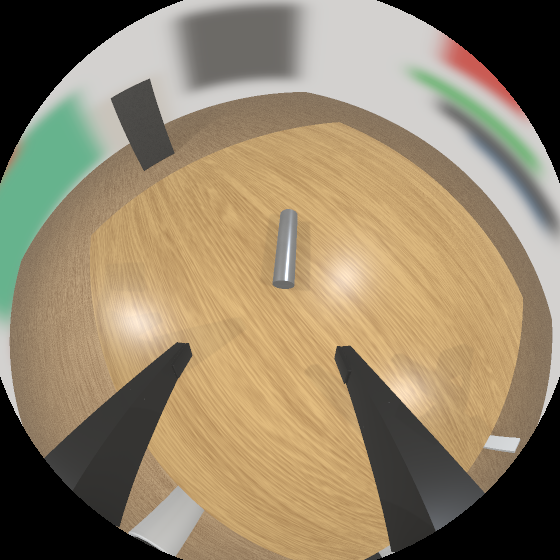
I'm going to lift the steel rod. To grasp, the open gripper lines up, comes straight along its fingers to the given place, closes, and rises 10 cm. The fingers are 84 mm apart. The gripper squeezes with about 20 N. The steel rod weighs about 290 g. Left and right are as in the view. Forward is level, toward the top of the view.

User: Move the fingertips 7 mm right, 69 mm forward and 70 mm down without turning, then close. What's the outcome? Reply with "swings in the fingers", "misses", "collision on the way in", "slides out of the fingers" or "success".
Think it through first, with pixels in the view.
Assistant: Open fingertips: (235, 286) and (316, 286)
Their height above the table: 9 mm
Way in: clear.
The fingers overlap it by 5 mm from their tips.
They meet a corner or a slope.
That's too steep for friction to hold.
Answer: slides out of the fingers
